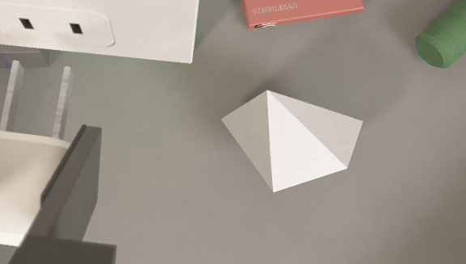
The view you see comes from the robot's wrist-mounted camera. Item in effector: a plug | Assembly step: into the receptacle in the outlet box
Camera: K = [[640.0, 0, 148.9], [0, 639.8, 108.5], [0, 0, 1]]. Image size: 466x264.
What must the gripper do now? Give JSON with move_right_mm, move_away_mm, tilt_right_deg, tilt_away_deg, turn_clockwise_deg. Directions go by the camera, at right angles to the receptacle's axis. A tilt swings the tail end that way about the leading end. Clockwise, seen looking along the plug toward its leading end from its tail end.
{"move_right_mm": 0.1, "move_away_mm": 0.4, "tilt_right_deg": 1, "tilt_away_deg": 1, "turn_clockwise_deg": 0}

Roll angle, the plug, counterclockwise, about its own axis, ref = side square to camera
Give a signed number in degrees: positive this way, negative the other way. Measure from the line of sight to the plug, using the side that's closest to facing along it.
14
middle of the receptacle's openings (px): (51, 26)
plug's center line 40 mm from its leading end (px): (14, 229)
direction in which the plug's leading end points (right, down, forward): [0.13, -0.96, 0.26]
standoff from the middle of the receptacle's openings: 11.0 mm
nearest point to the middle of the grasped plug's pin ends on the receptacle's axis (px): (44, 67)
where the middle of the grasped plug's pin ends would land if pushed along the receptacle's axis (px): (51, 25)
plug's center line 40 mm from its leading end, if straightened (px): (17, 230)
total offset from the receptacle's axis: 0.4 mm
